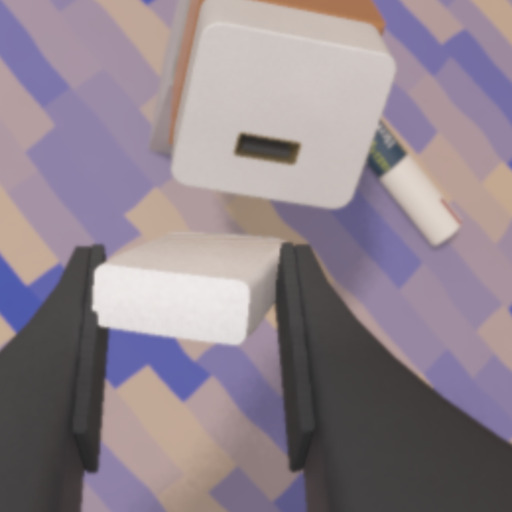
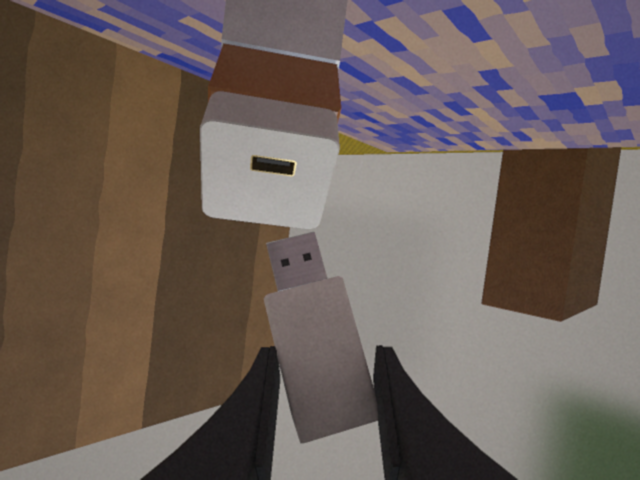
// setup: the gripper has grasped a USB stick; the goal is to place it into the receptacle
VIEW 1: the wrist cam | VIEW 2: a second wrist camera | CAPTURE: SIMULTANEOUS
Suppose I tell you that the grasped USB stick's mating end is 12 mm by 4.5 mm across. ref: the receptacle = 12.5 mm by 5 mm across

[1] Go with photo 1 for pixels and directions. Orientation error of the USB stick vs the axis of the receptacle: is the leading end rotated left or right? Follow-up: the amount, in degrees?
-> right, 10.2°
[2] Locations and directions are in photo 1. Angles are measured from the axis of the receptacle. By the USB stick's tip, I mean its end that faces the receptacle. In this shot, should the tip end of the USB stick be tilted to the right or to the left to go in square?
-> It should be tilted to the left.
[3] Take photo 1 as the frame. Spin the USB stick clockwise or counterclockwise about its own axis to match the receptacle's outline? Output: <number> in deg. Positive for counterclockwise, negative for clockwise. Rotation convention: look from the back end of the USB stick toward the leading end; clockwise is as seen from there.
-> -11.7
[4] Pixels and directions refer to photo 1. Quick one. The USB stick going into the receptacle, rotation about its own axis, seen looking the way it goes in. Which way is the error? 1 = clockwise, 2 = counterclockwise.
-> 2
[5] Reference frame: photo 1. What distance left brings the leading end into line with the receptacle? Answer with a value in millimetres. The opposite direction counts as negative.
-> -6.3
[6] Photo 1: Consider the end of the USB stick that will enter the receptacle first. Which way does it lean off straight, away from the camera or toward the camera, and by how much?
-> Away from the camera, 31.6°
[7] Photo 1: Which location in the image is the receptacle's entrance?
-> (267, 148)
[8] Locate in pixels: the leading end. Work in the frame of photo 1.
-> (243, 248)
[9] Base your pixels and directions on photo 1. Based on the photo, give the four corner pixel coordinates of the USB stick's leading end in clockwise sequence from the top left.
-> (209, 231), (279, 238), (277, 264), (207, 257)
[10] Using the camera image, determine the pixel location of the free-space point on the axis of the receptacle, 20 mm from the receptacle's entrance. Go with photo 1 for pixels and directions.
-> (275, 206)
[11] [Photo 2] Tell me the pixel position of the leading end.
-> (290, 239)
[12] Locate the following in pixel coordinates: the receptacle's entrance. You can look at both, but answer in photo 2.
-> (273, 165)
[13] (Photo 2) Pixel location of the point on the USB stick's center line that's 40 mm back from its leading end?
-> (334, 408)
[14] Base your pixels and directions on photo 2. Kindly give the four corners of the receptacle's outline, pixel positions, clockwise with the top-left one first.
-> (252, 155), (295, 162), (292, 175), (251, 169)
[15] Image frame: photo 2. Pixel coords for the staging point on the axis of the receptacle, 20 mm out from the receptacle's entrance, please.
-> (268, 212)
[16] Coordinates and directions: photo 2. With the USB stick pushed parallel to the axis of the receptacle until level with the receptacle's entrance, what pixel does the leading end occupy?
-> (294, 162)
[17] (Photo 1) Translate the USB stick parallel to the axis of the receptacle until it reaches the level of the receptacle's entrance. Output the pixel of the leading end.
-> (236, 152)
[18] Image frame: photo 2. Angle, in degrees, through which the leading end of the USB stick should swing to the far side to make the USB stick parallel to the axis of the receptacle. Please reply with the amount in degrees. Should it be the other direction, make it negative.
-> 28.3
